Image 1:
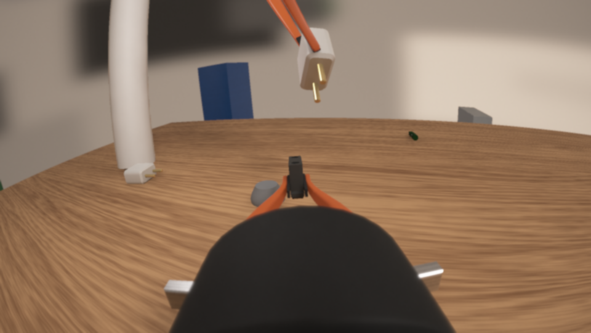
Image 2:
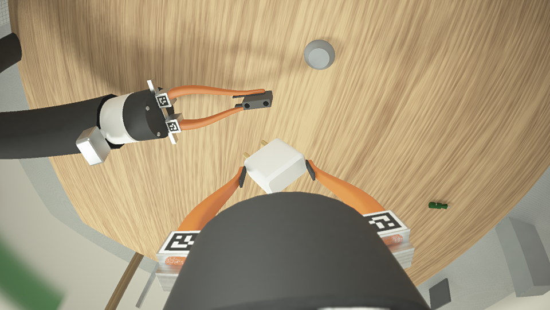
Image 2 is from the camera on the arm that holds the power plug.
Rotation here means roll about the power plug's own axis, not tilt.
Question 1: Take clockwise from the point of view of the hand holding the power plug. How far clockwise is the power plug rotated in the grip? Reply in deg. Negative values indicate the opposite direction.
-14.5

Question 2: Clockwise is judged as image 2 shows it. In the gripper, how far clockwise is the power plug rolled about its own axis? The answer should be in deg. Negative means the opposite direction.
-14.5
